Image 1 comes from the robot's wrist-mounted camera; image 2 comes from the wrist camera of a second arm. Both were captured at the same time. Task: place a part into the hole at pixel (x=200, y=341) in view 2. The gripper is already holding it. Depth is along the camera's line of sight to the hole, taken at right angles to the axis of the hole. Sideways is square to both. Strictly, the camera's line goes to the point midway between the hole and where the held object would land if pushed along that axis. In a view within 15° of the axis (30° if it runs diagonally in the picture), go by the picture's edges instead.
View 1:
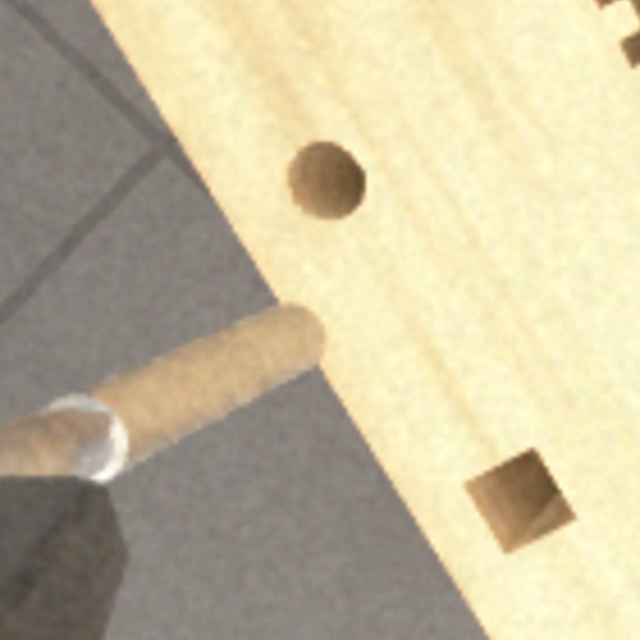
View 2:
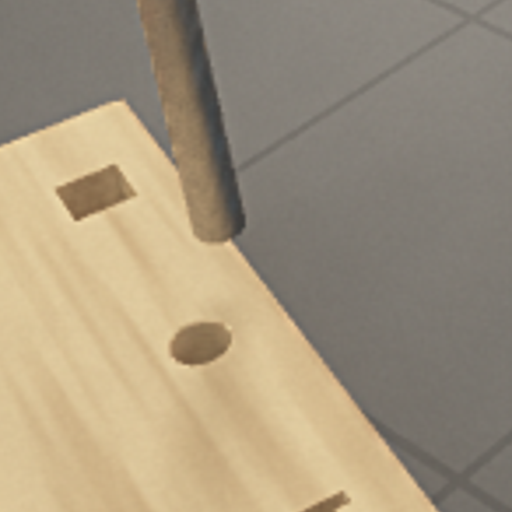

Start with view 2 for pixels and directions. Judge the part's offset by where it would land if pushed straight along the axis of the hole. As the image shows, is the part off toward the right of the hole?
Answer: Yes

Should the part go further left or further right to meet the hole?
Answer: left

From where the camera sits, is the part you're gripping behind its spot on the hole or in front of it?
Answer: Behind

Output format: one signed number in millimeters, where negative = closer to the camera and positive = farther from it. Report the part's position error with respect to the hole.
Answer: 10.3
